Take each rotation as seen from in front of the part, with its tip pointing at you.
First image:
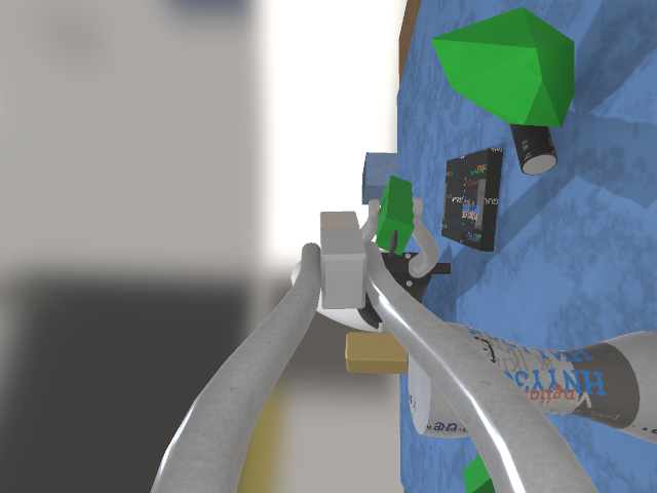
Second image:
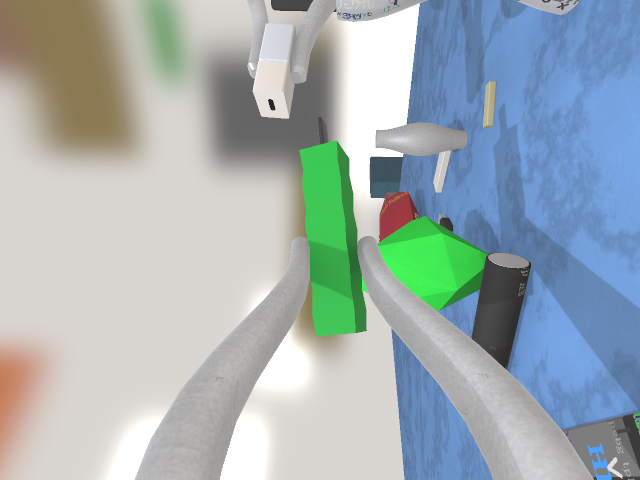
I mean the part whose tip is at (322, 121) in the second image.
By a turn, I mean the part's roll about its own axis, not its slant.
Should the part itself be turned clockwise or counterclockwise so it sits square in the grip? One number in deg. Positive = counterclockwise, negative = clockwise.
21
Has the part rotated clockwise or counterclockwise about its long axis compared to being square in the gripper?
Clockwise
